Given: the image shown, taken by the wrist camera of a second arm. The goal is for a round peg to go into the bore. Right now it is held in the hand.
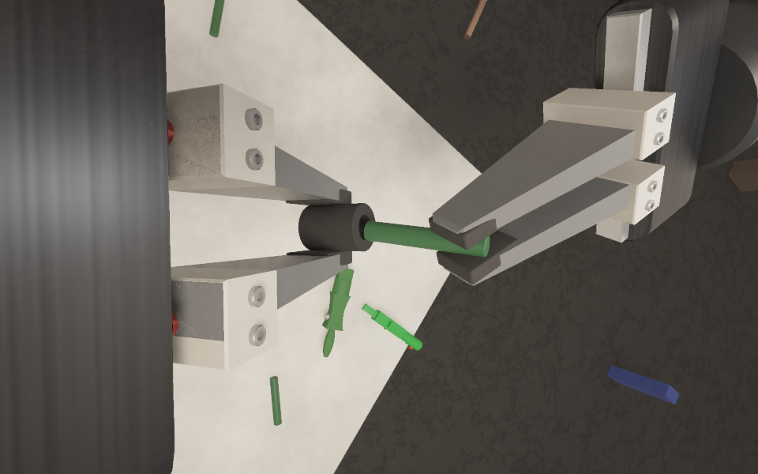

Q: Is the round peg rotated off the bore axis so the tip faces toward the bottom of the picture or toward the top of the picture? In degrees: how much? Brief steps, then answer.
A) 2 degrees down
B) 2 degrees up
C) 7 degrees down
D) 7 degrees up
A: Tip at [367, 230]
30 mm back along its center line: [447, 240]
If it were straight, that would be at [447, 230]
The difference has a component of 10.6 px toward the bottom of the picture
At about 3.02 px/mm, that's 10.6 / 3.02 = 3.5 mm
Its back end leans asin(3.5 / 30) = 7° that way, so its tip points toward the top of the picture
=> D

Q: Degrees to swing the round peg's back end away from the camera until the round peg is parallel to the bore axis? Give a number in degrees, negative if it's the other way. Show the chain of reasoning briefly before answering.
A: If it were straight, the round peg would be seen about 62° from end-on
It's seen about 63° from end-on
Its back end leans 63 - 62 = 1° further from the camera, so its tip points nearer to the camera
=> -1

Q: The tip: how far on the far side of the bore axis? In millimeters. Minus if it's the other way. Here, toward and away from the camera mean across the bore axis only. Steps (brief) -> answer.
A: Tip at [367, 230], bore at [365, 227]
Gap along the axis ≈ 1.7 mm
Pushed straight in, it lands at [363, 230]
Its miss has a component of 1.9 px nearer to the camera
Scale that way ≈ 1.29 px/mm
Offset = 1.9 / 1.29 = 1.5 mm
=> -1.5
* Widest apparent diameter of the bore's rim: 25 px
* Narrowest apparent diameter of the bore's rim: 12 px
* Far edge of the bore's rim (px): [371, 227]
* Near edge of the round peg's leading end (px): [363, 230]
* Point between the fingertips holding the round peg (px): [449, 251]
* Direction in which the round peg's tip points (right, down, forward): [-0.90, -0.12, 0.43]
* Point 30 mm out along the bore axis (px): [443, 226]
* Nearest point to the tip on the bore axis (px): [369, 227]
